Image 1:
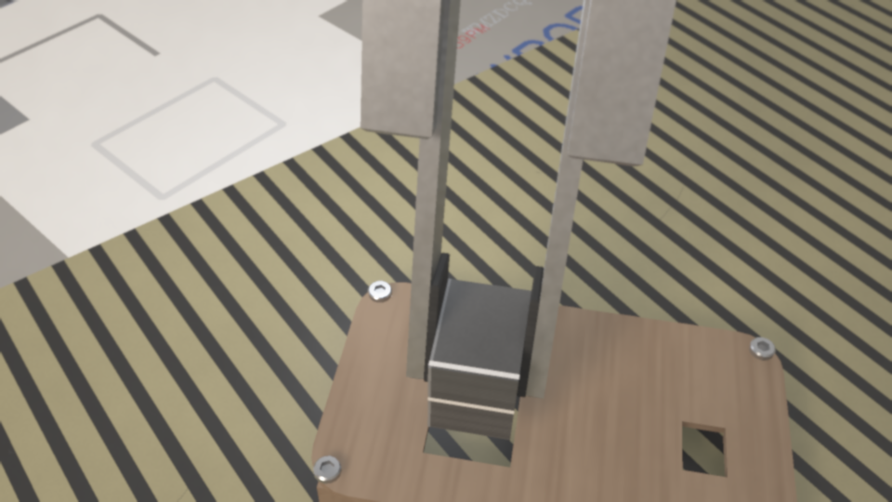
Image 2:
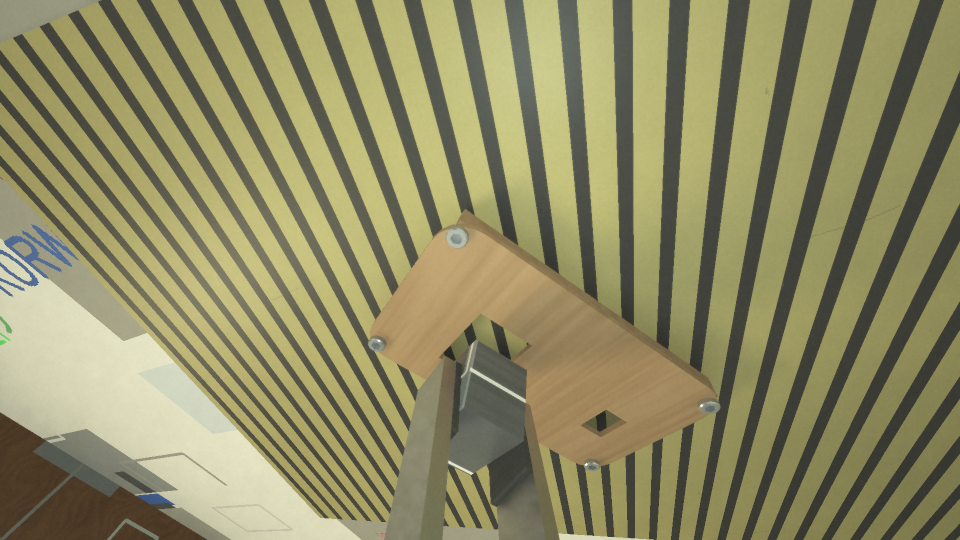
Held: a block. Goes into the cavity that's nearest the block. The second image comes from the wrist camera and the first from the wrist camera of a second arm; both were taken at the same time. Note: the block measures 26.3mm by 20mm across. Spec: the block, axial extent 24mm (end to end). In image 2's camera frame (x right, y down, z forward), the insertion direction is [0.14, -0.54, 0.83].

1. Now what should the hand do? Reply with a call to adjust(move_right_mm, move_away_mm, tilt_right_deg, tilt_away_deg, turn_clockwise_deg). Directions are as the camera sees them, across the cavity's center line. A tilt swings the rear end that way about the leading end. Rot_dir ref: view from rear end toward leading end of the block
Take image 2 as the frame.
adjust(0.0, 0.0, 0, 0, 0)
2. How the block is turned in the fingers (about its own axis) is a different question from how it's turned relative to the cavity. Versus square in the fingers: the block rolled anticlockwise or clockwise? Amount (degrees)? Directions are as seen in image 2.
0°
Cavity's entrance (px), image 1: [474, 411]
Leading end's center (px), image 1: [476, 387]
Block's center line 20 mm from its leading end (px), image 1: [480, 339]
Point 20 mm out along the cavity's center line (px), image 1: [478, 366]
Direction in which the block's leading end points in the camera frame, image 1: [-0.02, 0.68, 0.73]
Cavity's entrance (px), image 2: [483, 351]
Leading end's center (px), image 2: [479, 375]
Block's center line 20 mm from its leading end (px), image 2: [469, 429]
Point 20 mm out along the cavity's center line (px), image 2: [474, 398]
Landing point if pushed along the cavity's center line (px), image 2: [483, 351]
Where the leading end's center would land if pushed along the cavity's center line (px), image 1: [474, 411]
